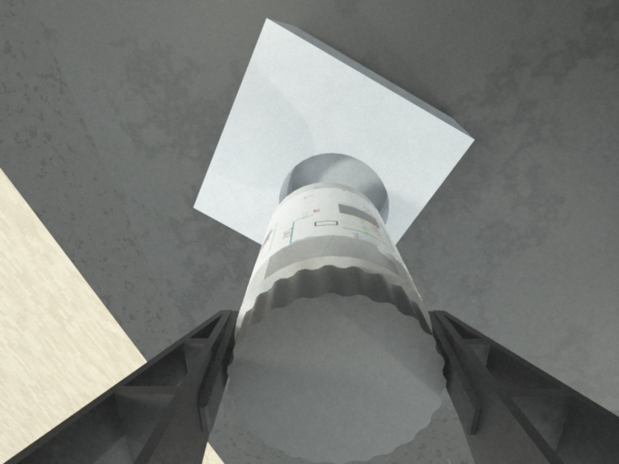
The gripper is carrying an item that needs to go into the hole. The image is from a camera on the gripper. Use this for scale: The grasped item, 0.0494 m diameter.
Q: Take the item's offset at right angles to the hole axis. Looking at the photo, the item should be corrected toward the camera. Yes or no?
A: Yes

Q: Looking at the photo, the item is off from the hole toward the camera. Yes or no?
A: No

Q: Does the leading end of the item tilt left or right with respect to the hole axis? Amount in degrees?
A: 8° left

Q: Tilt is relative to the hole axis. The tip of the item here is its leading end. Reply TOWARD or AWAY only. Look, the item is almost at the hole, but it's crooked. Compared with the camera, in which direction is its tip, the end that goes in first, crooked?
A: AWAY

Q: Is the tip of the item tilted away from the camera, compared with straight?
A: Yes

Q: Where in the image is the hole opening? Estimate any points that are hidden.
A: (332, 207)

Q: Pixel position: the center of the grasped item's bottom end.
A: (325, 237)

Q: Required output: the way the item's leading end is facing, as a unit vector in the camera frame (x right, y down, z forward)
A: [0.02, -0.36, 0.93]

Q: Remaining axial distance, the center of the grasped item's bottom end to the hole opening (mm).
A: 22 mm

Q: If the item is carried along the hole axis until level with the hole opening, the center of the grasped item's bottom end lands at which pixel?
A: (331, 217)

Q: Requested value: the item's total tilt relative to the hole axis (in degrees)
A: 10
